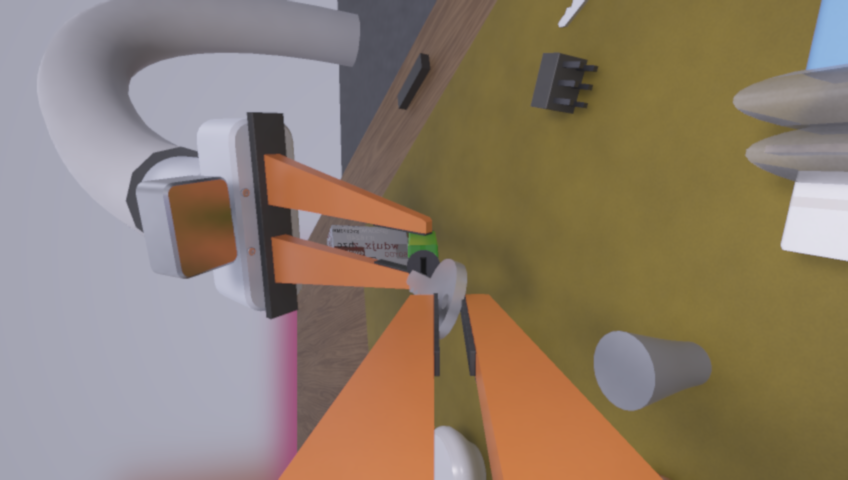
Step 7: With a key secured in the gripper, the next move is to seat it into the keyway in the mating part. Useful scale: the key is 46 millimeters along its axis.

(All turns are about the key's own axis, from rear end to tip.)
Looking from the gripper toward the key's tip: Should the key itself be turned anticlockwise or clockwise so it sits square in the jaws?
anticlockwise
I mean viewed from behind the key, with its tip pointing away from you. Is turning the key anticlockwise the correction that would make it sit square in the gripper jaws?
yes
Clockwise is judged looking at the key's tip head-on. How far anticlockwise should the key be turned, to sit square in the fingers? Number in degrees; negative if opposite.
-21
